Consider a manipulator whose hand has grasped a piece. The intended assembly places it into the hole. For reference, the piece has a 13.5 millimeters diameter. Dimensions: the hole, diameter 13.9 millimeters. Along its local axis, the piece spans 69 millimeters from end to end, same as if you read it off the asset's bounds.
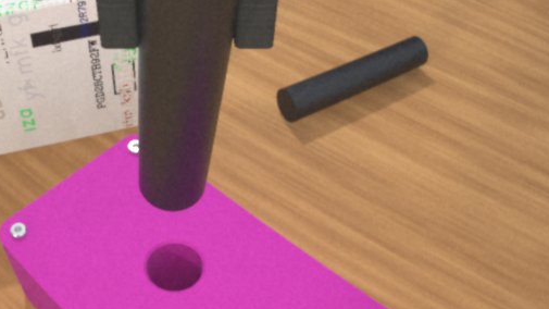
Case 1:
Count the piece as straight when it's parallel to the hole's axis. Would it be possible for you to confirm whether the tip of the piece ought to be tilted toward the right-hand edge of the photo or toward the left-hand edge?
It ought to be tilted toward the right-hand edge.
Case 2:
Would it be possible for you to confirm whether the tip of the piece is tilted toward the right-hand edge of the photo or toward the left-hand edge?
It is tilted toward the left-hand edge.
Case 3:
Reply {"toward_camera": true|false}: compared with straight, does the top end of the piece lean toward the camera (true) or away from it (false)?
{"toward_camera": true}
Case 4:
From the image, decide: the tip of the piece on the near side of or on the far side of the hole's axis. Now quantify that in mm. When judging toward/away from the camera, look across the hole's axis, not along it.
0 mm
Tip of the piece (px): x=172, y=181
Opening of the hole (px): x=174, y=265
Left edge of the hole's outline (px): x=146, y=266
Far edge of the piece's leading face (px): x=171, y=152
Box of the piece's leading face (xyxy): [138, 153, 205, 211]
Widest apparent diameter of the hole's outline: 57 px
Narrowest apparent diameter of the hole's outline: 48 px
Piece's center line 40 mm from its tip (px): x=184, y=49
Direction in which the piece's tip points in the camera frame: [-0.06, 0.68, 0.73]
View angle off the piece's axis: 29 degrees
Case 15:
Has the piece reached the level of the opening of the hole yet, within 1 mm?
No
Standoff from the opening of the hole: 34 mm
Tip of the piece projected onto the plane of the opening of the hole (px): x=174, y=265
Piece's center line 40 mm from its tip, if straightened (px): x=167, y=21
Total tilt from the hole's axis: 10 degrees
